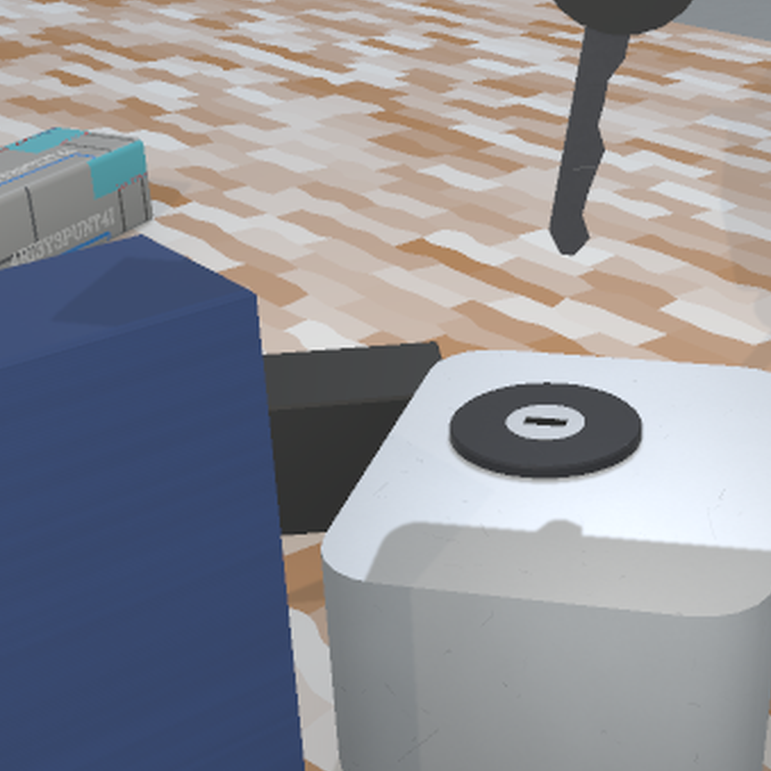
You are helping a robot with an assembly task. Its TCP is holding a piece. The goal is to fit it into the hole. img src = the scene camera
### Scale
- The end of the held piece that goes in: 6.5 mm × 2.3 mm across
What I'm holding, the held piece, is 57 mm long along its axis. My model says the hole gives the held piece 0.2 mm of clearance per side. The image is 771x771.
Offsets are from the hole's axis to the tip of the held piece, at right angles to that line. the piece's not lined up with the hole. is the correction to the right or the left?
to the left
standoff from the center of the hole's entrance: 27.8 mm
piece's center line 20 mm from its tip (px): (591, 119)

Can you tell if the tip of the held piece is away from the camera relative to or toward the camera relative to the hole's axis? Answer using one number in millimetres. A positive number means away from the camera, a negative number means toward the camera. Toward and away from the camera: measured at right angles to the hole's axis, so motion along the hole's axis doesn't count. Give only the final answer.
0.6
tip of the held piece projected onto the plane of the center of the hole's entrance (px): (566, 420)

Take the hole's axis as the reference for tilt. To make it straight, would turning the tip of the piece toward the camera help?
No
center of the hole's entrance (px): (545, 421)

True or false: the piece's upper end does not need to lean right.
true

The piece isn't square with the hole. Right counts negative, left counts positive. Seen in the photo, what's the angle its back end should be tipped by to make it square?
11°
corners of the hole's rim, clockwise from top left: (526, 416), (568, 420), (565, 427), (522, 423)
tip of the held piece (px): (566, 253)
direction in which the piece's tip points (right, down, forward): [-0.17, 0.94, 0.30]
